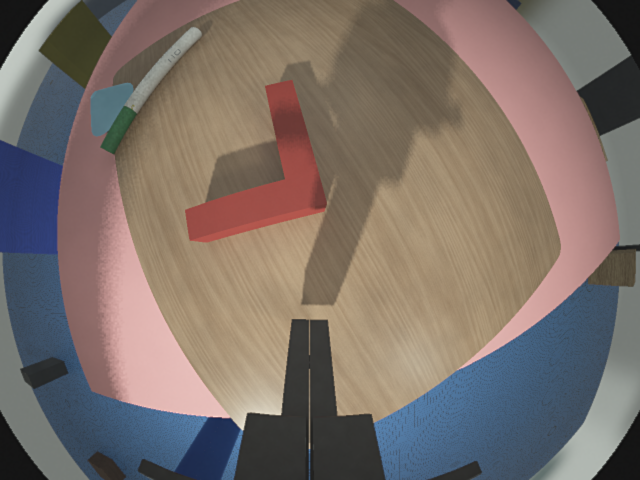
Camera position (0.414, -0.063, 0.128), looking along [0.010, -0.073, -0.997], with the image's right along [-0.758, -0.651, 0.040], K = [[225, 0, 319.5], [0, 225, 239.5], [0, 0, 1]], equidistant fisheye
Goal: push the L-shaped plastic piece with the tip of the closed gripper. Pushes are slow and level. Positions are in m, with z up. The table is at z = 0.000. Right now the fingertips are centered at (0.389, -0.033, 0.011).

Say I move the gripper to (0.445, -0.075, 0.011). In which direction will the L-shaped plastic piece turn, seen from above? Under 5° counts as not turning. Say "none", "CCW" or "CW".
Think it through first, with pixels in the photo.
The push goes from (309, 327) to (281, 199).
In the photo, it goes mostly up.
The center of mass is at (271, 171).
The push's line passes through the center of mass.
Pushing up, through the center of mass, slides it with almost no turn.
Answer: none
